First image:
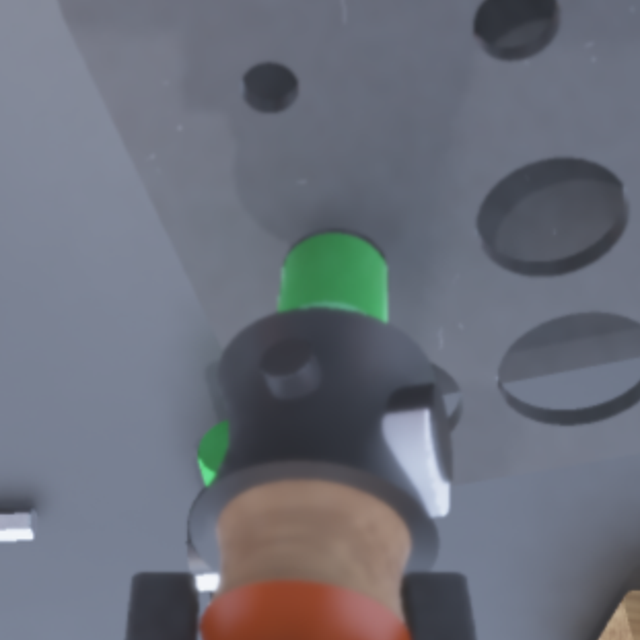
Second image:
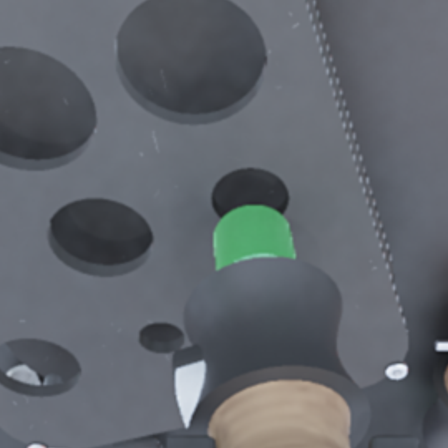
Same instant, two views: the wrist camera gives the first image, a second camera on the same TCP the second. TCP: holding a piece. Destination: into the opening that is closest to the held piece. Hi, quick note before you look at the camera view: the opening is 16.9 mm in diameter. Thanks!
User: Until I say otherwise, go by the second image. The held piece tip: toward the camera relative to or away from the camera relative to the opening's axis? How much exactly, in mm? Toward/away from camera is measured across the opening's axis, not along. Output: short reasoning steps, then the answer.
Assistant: The second image: tip at [251, 234], opening at [250, 199]
The first image: tip at [335, 271], opening at [334, 268]
Let g be the gap along the axis, d the offset away from the second image's camera, and s the offset to the right in the second image
s ≈ 0.2 mm
In the second image it looks 7.4 mm out along the axis: 0.63 g + 0.78 d = 7.4
In the first image it looks 0.5 mm out along the axis: 0.65 g - 0.76 d - 0.05 s = 0.5
Solving: g = 6.1 mm, d = 4.6 mm
Answer: away, 4.6 mm
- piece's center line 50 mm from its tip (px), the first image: [312, 542]
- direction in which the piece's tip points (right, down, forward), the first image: [0.11, -0.66, 0.74]
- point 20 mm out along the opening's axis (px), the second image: [251, 262]
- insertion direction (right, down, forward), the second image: [-0.03, -0.64, 0.77]
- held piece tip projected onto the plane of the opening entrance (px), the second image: [251, 215]
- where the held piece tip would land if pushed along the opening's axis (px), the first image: [334, 247]

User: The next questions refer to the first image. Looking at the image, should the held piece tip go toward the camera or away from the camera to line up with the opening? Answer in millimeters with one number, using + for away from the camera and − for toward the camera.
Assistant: 4.6

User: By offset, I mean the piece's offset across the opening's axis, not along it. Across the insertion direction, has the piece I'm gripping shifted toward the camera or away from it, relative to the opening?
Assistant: It has shifted toward the camera.
